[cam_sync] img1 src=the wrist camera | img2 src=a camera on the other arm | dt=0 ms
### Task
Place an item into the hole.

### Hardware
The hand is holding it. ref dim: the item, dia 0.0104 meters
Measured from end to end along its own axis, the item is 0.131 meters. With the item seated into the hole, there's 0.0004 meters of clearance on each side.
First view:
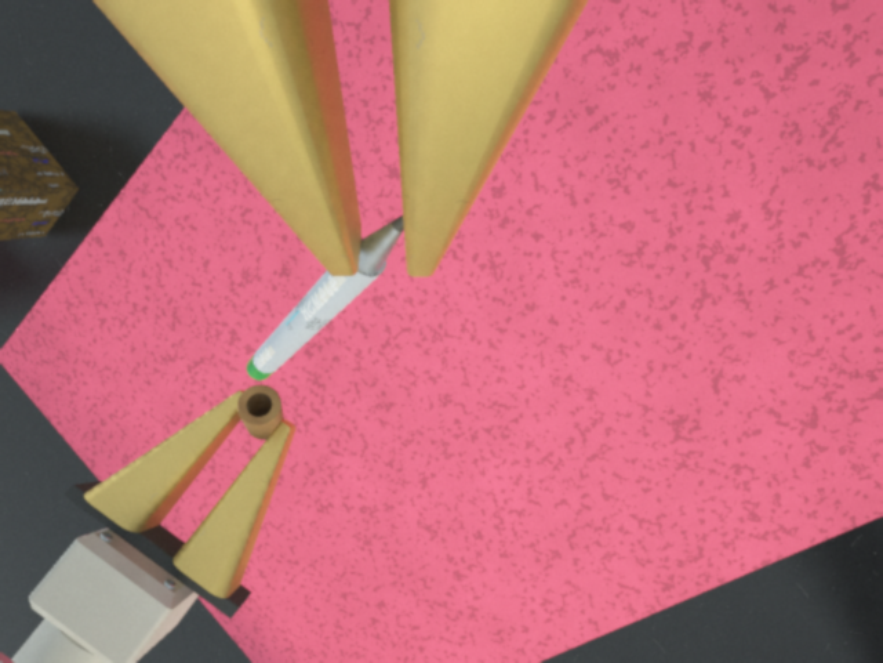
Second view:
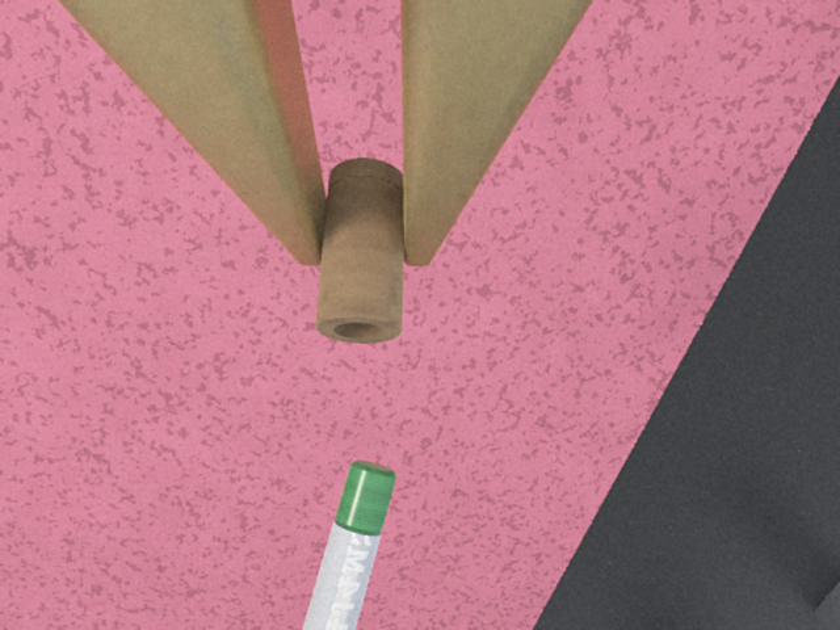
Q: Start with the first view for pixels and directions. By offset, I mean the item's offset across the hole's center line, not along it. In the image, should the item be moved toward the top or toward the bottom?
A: Bottom
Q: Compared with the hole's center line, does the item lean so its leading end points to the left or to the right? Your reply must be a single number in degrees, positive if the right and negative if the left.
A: -18
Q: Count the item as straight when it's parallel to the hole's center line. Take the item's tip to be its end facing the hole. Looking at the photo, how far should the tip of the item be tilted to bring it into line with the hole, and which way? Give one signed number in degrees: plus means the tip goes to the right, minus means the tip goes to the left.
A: 18°
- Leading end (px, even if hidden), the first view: (258, 368)
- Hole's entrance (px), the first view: (259, 404)
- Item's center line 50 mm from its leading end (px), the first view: (295, 330)
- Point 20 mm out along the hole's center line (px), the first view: (255, 394)
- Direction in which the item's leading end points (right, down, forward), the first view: [-0.52, 0.31, 0.79]
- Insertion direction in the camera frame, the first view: [-0.24, 0.35, 0.91]
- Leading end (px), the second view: (375, 465)
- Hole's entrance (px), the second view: (359, 331)
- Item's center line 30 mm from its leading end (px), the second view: (334, 611)
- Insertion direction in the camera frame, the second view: [0.01, -0.94, 0.35]
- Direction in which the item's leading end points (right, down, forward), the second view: [0.27, -0.95, 0.18]
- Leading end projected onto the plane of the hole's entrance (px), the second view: (380, 342)
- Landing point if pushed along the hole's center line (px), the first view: (263, 385)
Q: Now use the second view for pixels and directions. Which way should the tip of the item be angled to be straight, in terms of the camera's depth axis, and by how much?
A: Away from the camera, 11°
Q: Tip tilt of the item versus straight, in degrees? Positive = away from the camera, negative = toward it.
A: -11°
